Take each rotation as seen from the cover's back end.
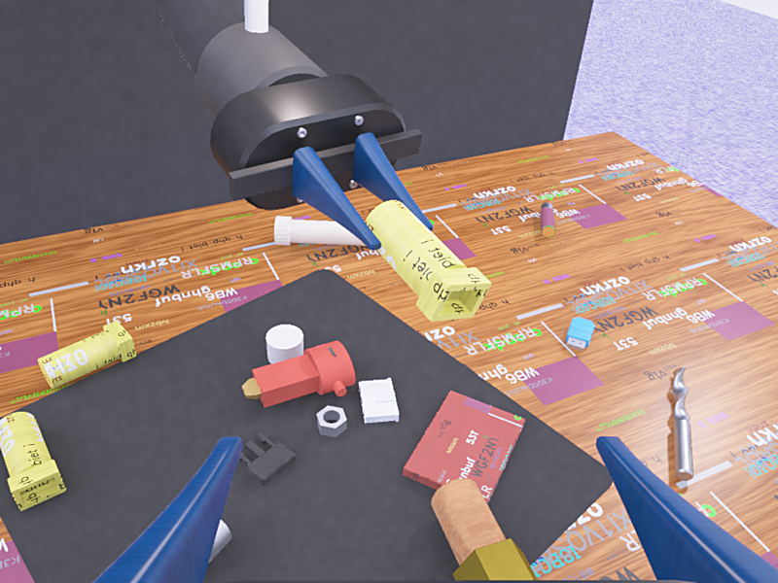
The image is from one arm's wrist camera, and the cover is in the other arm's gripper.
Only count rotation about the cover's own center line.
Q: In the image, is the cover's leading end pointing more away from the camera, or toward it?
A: toward

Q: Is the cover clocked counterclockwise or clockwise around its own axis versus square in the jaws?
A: counterclockwise
